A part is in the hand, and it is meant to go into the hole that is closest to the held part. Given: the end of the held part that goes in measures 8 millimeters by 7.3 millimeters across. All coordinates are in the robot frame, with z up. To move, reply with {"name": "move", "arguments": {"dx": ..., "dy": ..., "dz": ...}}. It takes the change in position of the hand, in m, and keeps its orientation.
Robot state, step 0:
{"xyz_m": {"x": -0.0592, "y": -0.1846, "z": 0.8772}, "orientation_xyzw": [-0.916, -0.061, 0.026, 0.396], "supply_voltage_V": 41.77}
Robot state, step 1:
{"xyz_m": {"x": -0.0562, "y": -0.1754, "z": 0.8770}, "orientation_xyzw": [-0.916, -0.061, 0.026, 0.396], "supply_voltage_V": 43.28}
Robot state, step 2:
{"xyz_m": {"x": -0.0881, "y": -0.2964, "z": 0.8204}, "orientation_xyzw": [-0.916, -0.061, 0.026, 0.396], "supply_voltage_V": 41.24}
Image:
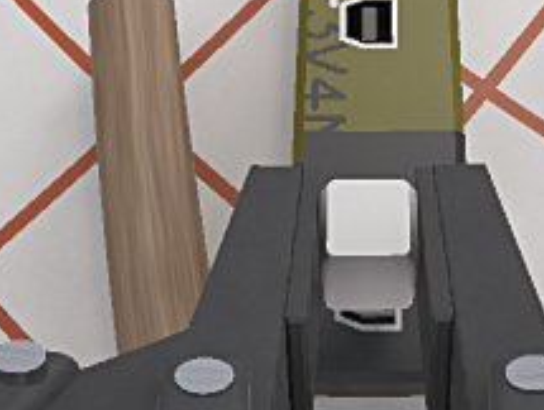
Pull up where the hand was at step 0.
{"x": -0.0592, "y": -0.1846, "z": 0.8772}
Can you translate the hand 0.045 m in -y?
{"name": "move", "arguments": {"dx": 0.0000, "dy": -0.0450, "dz": 0.0000}}
